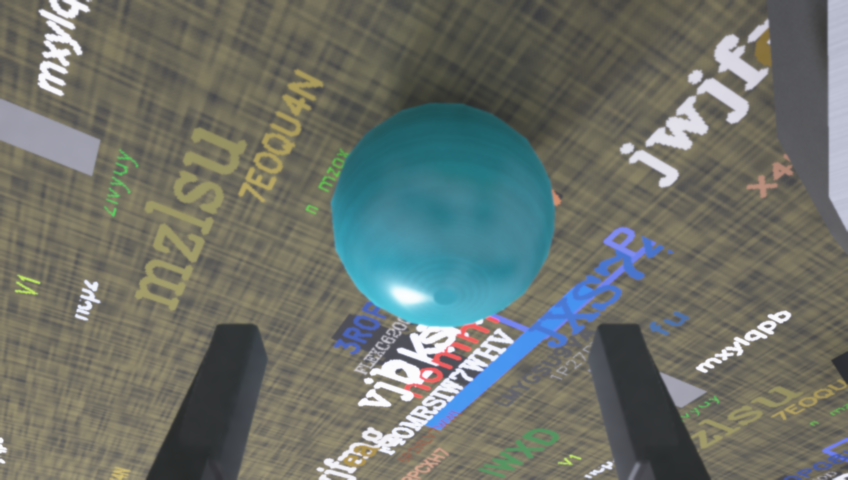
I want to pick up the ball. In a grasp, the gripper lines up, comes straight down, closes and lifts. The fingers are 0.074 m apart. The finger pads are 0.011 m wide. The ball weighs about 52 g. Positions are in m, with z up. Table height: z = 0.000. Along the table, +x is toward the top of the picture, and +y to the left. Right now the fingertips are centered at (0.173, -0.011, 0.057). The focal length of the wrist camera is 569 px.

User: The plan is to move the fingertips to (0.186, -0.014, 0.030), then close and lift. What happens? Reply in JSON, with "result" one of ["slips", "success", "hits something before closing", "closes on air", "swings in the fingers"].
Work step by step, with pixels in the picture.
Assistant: Open fingertips: (287, 221) and (589, 220)
Their height above the table: 0.030 m
Way in: clear.
The fingers overlap it by 0.024 m from their tips.
Width at the pads: 0.053 m
Once gripped, the pads press on it about 10° from head-on.
Weight: about 52 g
Center of mass: (442, 215), 0.001 m horizontally from the middle of where it's gripped
The pads can hold that.
Answer: {"result": "success"}

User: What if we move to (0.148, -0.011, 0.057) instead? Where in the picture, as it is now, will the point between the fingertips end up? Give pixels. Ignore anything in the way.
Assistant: (427, 403)

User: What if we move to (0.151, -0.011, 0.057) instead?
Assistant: (427, 396)

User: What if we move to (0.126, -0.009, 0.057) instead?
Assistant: (419, 447)
